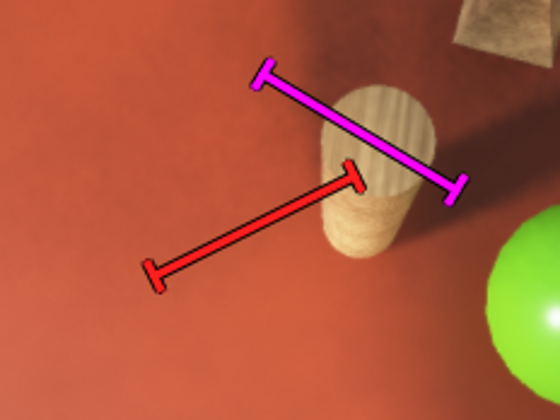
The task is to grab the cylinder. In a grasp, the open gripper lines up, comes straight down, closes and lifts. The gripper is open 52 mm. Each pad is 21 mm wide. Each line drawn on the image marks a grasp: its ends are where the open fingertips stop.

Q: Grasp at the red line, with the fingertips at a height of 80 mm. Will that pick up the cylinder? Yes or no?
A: No
